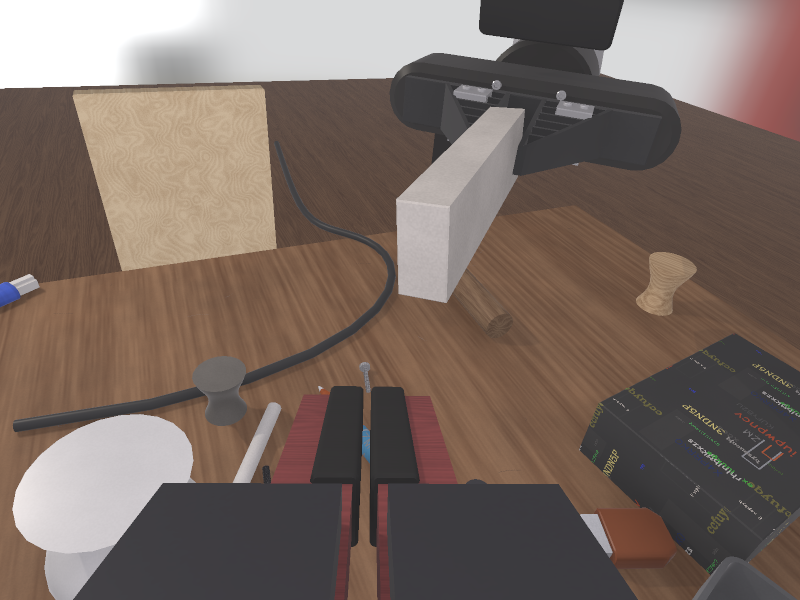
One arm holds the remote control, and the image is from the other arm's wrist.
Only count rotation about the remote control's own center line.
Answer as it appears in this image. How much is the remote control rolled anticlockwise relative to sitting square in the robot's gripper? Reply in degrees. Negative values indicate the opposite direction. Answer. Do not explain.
6
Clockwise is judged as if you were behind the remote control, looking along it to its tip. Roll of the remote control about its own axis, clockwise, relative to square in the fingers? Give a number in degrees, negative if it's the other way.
6
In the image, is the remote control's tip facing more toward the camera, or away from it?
Toward
